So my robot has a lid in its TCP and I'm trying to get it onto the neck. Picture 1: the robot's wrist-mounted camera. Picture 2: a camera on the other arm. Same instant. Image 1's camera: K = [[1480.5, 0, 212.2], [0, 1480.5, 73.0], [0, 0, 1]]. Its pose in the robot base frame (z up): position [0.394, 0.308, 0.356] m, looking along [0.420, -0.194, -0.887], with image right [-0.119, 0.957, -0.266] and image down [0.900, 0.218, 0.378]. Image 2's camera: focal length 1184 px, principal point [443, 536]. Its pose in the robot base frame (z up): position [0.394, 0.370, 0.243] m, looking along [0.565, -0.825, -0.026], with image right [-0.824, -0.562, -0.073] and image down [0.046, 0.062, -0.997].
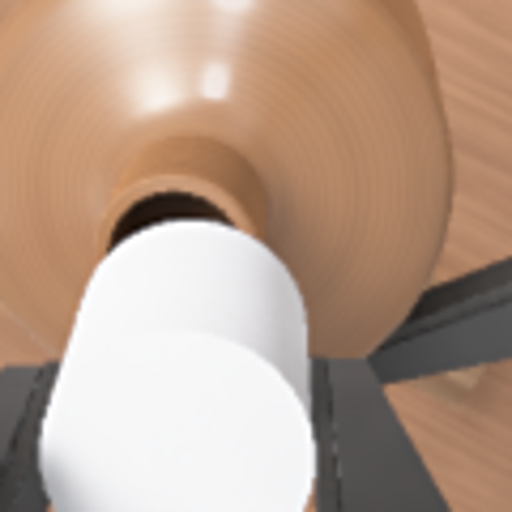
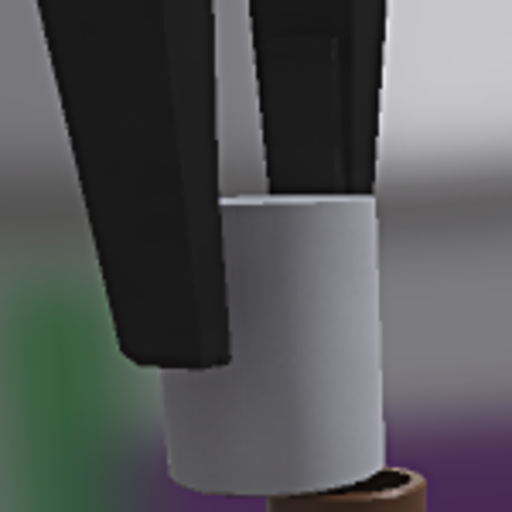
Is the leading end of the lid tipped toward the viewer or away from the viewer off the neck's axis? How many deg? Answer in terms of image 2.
away, 3°
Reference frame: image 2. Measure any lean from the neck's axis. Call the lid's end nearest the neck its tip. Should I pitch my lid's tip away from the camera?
No.
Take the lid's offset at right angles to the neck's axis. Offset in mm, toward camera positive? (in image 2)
-2.0 mm
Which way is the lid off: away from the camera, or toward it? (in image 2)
away
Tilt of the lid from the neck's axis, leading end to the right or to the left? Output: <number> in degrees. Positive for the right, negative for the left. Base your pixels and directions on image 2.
+1
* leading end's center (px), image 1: [193, 327]
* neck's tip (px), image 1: [175, 256]
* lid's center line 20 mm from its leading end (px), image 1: [180, 430]
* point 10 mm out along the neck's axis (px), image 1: [161, 299]
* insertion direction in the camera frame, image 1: [0.09, -0.24, 0.97]
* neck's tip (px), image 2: [346, 480]
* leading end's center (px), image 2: [278, 468]
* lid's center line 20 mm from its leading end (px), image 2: [264, 252]
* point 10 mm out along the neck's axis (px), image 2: [343, 373]
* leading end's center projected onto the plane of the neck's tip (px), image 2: [278, 477]
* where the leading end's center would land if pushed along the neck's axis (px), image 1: [194, 323]
